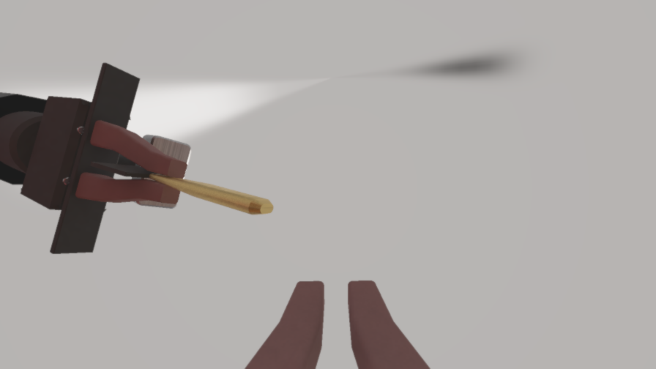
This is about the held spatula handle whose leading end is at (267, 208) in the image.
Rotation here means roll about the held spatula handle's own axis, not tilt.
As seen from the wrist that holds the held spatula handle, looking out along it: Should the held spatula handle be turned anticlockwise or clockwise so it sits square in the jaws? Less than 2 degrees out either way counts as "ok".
Anticlockwise
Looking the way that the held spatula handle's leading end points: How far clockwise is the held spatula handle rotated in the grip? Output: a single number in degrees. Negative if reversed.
6.6
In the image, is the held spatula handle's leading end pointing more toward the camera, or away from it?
Toward
